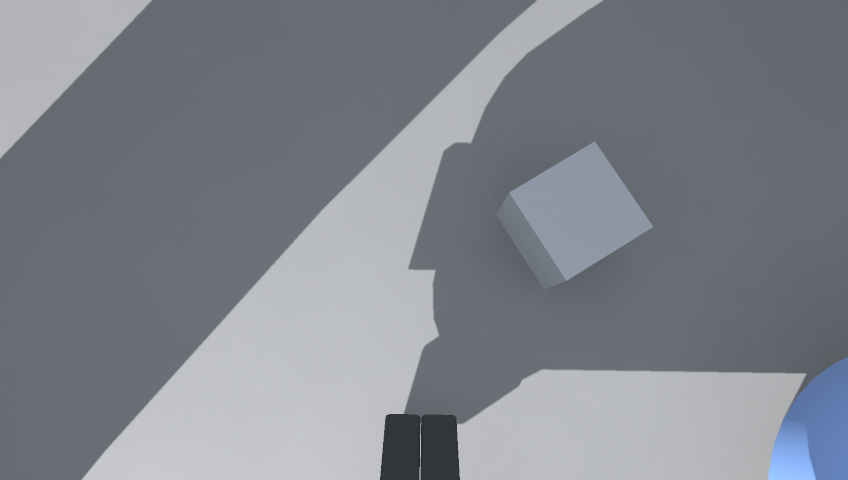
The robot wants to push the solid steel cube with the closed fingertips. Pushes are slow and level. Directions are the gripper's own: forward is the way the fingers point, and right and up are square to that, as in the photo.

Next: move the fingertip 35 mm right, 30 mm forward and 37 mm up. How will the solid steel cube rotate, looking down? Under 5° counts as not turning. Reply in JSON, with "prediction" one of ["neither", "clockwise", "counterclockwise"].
{"prediction": "counterclockwise"}
